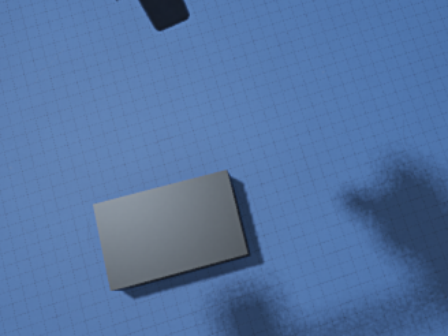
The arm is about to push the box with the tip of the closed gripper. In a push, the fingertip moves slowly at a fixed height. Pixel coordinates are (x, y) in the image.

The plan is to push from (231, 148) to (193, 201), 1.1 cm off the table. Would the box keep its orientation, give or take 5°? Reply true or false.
false
